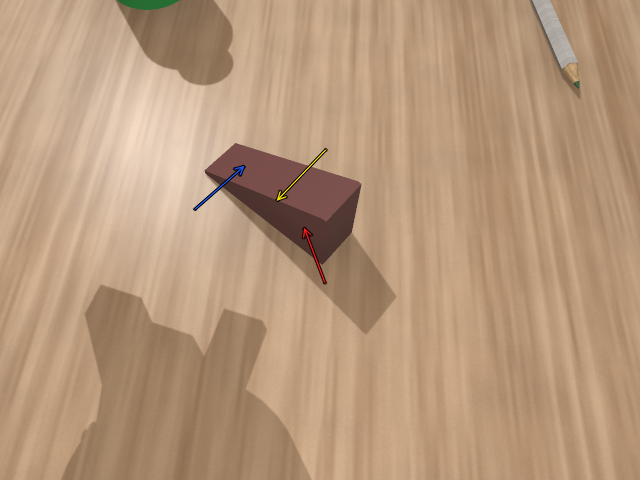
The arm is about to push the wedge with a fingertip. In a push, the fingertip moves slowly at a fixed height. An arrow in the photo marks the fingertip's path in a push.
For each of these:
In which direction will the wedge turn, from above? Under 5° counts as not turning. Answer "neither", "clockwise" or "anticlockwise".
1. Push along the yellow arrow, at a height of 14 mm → anticlockwise
